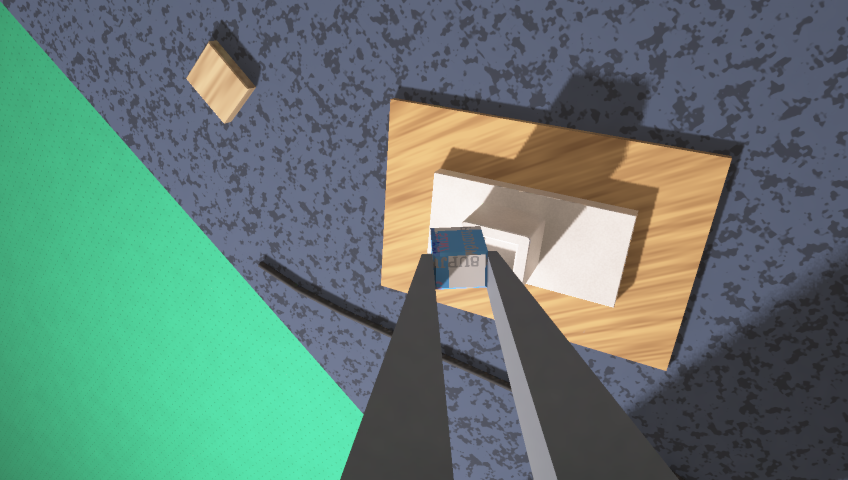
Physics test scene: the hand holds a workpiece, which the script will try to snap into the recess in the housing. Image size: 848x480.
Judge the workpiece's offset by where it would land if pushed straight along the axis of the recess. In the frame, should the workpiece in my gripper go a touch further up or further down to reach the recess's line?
down
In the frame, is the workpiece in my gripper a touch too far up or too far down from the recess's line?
up
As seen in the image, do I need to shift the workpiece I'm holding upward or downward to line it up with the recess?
downward
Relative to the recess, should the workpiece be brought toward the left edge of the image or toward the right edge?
It should be brought toward the right edge.
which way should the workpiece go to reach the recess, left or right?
right
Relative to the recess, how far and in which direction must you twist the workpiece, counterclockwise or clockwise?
Twist it 7° clockwise.
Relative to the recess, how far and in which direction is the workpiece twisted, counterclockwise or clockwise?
It's twisted 7° counterclockwise.
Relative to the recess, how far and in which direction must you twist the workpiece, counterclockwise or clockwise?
Twist it 7° clockwise.
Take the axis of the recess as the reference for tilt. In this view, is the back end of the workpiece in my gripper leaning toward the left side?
No
